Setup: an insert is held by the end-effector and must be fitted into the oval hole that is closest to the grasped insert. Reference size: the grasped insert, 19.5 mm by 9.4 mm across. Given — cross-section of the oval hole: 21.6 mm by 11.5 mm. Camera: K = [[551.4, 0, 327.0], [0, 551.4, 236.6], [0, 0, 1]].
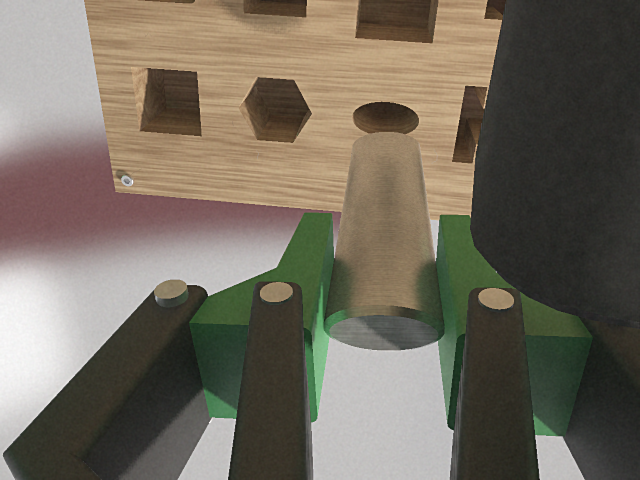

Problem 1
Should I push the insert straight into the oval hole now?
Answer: No. Turn the insert 4.8° clockwise, as seen from its tail end. Move the insert 1 mm towards the camera. Then push it straight in.
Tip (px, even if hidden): [386, 146]
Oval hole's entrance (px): [385, 119]
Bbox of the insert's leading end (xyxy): [357, 134, 415, 157]
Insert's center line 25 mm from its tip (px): [385, 181]
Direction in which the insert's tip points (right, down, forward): [0.10, -0.50, 0.86]
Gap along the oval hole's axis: 21 mm
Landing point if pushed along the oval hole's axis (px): [386, 122]
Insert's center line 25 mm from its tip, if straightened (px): [385, 182]
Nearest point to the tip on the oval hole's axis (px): [384, 143]
